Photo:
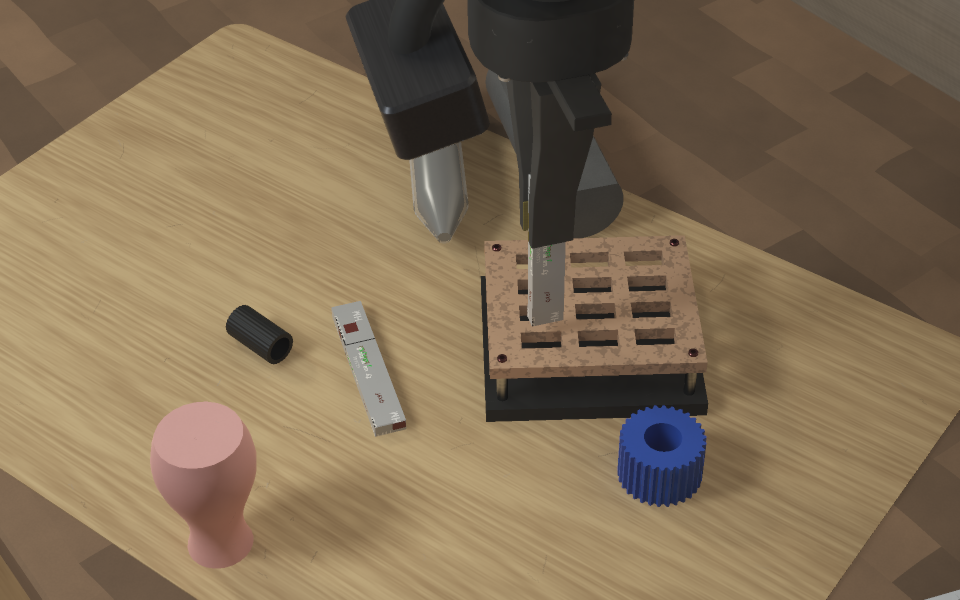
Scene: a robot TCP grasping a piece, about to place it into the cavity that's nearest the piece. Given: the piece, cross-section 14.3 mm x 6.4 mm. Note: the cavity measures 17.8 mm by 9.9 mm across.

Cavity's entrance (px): (541, 339)
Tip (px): (545, 318)
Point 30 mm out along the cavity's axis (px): (542, 289)
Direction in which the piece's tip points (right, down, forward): [0.02, 0.73, 0.69]
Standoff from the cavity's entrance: 8.4 mm
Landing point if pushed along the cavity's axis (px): (545, 332)
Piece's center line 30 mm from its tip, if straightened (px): (546, 267)
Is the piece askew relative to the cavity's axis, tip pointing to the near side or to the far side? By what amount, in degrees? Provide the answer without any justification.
0.0°
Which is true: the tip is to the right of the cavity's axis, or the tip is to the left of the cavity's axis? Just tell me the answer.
Right
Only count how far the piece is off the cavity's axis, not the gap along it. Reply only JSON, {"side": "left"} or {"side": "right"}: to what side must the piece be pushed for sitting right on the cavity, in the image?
{"side": "left"}
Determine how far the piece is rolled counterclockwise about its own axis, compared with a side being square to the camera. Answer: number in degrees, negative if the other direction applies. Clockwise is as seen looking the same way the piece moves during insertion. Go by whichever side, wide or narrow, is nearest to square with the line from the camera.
+18.4
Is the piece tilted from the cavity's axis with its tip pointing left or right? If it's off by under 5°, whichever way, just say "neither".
neither
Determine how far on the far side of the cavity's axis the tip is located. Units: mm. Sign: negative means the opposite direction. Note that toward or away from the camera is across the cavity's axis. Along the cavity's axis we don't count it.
+4.5
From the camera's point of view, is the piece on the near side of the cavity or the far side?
The far side.
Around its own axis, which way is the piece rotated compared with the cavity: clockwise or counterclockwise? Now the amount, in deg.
Counterclockwise, 14.6°
